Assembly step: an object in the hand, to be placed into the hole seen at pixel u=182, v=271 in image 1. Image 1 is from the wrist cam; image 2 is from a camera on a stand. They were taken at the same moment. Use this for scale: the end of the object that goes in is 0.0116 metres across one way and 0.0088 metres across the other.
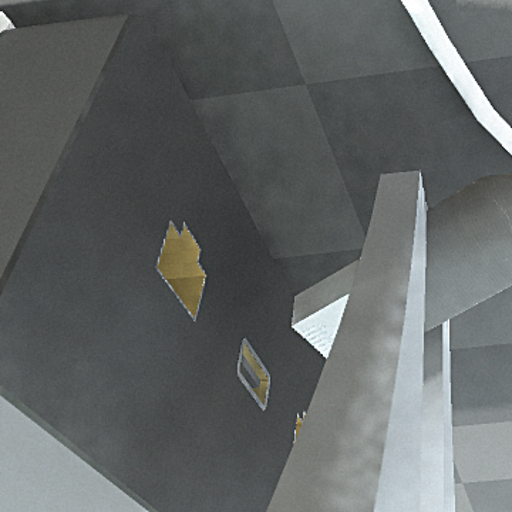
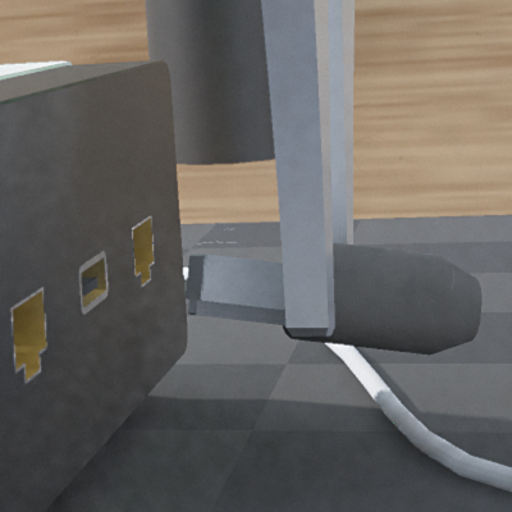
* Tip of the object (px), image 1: (315, 333)
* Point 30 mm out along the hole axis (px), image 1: (399, 249)
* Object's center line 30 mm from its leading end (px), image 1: (477, 241)
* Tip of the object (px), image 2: (194, 276)
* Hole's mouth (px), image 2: (143, 245)
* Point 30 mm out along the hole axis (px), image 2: (329, 242)
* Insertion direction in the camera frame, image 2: [-0.95, 0.06, 0.29]
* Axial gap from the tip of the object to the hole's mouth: 12.8 mm
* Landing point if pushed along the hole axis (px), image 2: (110, 278)
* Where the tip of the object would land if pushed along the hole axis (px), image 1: (236, 340)
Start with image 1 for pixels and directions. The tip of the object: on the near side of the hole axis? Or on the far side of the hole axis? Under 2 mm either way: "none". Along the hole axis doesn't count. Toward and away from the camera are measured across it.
Far side
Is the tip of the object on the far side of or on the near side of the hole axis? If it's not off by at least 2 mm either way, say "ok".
Far side
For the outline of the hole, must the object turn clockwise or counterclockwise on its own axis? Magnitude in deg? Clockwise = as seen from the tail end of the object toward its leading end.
Counterclockwise, 12.0°
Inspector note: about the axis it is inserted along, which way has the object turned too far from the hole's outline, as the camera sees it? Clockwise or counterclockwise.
clockwise
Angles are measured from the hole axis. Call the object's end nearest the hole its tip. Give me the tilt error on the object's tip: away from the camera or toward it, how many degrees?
Away from the camera, 12.0°
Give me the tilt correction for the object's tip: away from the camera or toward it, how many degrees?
Toward the camera, 12.0°
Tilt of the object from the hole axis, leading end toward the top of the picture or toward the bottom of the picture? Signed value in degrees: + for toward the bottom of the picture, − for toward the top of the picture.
22.2
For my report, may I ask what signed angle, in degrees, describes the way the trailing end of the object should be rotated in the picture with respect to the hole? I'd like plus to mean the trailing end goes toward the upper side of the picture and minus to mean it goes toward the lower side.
-22.2°
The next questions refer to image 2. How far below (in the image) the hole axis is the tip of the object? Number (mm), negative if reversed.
4.8
